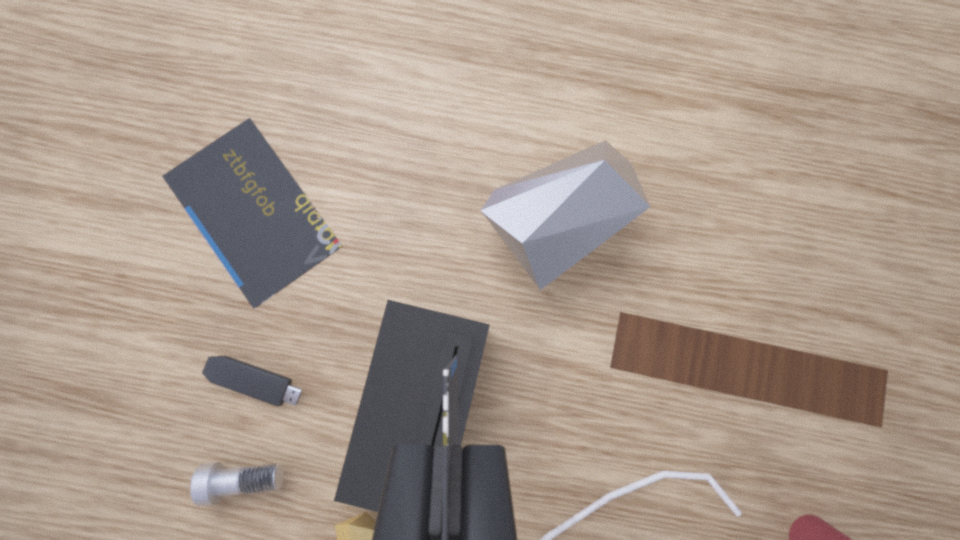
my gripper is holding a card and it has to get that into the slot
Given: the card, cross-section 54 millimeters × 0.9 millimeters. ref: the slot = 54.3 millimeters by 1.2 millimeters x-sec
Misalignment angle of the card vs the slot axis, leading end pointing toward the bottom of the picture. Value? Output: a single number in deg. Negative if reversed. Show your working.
Leading end at (456, 432)
50 mm back along its center line: (451, 467)
If it were straight, that would be at (451, 467)
The difference has a component of 0.0 px toward the top of the picture
At about 4.05 px/mm, that's 0.0 / 4.05 = 0.0 mm
Its rear end leans asin(0.0 / 50) = 0° that way
=> 0

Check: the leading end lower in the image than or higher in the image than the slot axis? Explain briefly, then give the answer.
Leading end at (456, 432), slot at (441, 410)
Gap along the axis ≈ 31.4 mm
Pushed straight in, it lands at (458, 418)
Its miss has a component of 7.8 px toward the bottom of the picture
Scale that way ≈ 2.47 px/mm
Offset = 7.8 / 2.47 = 3.2 mm
=> lower

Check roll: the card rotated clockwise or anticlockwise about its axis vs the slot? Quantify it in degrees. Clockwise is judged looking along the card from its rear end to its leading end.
14 degrees anticlockwise
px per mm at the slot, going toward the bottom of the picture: 2.5
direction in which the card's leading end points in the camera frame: [-0.02, 0.13, 0.99]
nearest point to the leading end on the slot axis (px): (436, 423)
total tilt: 0 degrees
